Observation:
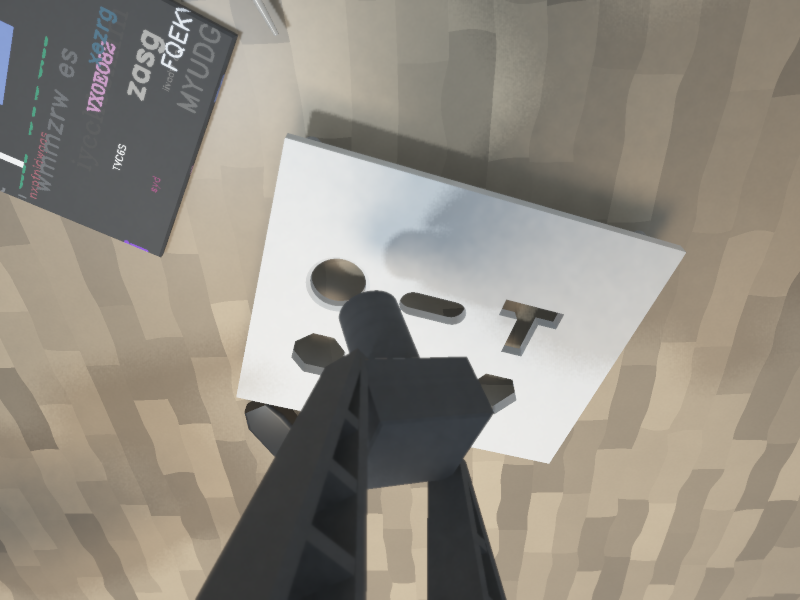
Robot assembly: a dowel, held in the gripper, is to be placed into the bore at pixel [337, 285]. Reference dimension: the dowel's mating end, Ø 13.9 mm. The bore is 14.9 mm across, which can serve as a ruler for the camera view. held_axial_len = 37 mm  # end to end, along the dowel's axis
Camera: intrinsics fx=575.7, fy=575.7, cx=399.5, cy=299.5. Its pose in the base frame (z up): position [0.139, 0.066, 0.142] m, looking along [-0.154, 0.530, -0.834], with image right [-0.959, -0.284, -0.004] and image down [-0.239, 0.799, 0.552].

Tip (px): (368, 312)
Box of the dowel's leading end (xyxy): [338, 290, 397, 333]
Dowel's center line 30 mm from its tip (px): (408, 422)
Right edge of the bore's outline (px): (365, 288)
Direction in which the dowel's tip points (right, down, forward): [-0.29, -0.69, 0.66]
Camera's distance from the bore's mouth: 15.3 cm
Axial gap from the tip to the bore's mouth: 0.0218 m
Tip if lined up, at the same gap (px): (329, 334)
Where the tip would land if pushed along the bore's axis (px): (372, 264)

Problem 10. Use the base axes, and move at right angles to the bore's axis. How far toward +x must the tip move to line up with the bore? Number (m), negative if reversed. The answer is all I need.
0.0072

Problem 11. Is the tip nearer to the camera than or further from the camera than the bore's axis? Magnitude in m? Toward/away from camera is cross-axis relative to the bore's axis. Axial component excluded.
Nearer, 0.0077 m

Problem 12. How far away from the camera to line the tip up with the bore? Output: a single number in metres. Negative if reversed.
0.0077

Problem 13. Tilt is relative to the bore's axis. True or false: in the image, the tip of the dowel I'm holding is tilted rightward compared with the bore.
False

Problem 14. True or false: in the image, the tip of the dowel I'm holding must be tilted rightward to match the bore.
True

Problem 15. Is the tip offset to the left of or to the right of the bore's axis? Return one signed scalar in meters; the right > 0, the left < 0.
0.0083

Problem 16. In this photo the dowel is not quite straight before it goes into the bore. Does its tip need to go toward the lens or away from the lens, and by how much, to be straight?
Away from the lens, 10°

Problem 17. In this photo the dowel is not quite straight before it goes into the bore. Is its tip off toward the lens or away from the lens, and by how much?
Toward the lens, 10°

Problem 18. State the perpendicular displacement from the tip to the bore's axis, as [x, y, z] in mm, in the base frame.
[7.2, 8.7, 0.0]
